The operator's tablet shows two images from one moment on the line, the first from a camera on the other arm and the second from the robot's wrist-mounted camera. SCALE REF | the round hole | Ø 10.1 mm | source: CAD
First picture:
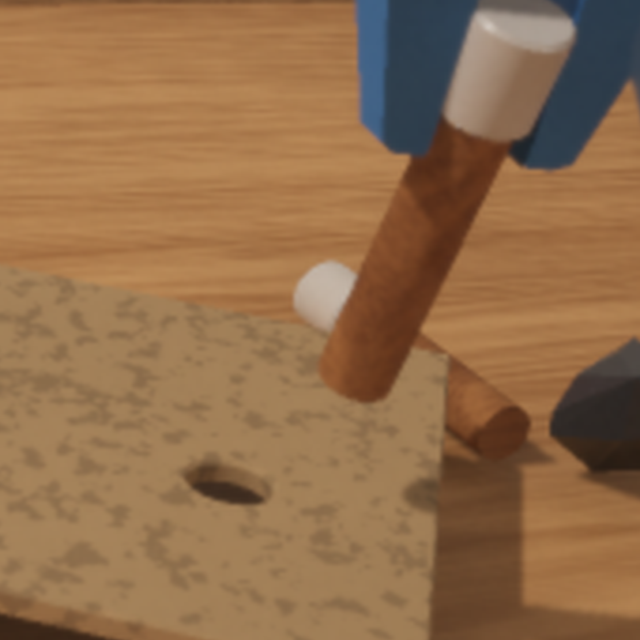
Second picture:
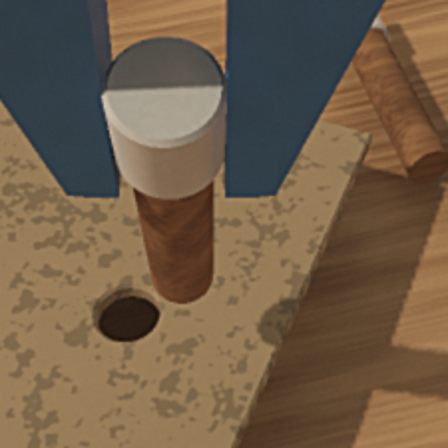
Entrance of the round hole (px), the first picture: [230, 481]
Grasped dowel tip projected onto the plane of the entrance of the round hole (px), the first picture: [325, 503]
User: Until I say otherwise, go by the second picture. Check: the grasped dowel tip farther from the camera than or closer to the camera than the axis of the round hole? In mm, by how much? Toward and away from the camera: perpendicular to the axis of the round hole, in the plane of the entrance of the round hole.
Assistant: Closer, 6.7 mm
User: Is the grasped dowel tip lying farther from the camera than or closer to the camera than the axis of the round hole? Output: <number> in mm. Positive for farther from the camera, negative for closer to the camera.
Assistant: -6.7
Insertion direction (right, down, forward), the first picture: [-0.11, 0.89, 0.45]
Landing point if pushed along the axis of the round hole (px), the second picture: [191, 337]
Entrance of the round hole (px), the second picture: [127, 312]
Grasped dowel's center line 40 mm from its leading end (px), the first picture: [492, 84]
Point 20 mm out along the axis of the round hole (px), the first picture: [262, 324]
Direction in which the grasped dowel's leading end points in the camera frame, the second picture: [0.00, 0.30, 0.96]
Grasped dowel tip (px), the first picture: [354, 375]
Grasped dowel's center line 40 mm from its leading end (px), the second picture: [168, 134]
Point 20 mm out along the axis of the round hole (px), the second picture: [108, 231]
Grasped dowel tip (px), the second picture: [182, 273]
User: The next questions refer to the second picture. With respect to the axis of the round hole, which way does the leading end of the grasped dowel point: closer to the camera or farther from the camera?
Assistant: Farther
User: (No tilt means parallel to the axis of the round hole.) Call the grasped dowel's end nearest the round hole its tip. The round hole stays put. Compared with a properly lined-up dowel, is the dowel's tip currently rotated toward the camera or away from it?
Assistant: The tip is rotated 17° away from the camera.
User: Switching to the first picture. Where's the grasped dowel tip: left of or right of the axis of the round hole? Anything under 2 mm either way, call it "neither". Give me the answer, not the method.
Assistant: Right
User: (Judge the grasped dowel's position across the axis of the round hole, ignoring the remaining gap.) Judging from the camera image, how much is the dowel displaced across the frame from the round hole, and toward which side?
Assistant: 11.1 mm toward the right
